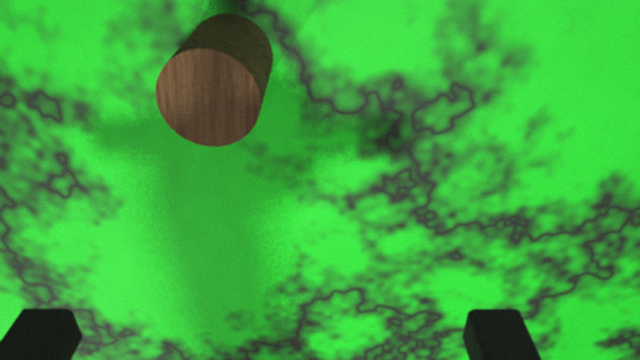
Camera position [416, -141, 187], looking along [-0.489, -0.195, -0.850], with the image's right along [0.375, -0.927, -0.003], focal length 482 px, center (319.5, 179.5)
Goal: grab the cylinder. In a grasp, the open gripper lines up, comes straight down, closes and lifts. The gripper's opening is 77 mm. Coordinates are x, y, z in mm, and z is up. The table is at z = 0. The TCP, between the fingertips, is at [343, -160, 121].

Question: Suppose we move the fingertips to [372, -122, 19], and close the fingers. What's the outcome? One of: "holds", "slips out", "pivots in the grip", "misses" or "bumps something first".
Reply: misses
